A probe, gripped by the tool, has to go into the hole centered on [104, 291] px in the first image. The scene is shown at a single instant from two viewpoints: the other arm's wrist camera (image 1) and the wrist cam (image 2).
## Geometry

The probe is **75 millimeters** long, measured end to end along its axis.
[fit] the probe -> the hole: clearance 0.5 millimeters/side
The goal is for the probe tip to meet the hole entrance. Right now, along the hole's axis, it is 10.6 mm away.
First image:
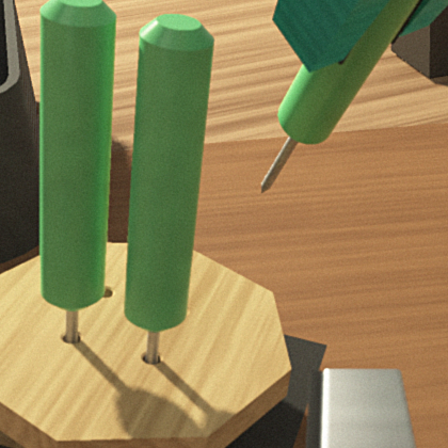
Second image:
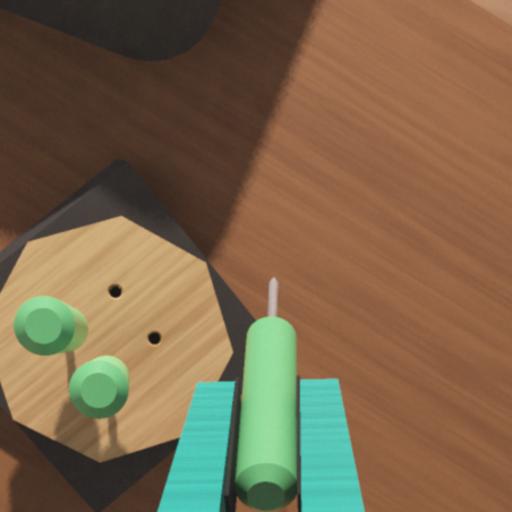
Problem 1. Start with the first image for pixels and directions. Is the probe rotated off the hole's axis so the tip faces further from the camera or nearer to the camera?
further
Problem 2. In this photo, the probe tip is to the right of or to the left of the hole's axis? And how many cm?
right, 2.7 cm
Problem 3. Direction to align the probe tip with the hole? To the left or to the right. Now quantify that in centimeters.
left, 2.7 cm
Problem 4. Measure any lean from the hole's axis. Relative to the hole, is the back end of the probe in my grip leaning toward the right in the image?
Yes
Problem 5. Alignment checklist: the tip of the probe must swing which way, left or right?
right
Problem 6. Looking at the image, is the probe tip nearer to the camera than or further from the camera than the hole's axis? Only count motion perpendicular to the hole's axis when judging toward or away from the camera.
further
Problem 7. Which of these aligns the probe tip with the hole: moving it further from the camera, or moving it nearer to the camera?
nearer
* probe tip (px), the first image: [261, 192]
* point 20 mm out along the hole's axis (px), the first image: [109, 194]
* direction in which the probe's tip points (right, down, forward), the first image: [-0.36, 0.42, 0.83]
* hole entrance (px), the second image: [115, 291]
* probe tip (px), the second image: [273, 277]
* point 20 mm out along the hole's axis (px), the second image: [113, 286]
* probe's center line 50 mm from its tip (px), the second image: [269, 405]
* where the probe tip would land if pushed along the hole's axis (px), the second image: [266, 280]
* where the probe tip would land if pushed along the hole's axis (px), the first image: [255, 238]
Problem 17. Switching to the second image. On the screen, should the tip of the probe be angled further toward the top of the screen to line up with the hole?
No
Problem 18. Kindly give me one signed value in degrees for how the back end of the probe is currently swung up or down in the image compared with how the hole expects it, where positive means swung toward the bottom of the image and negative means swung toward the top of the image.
+30°
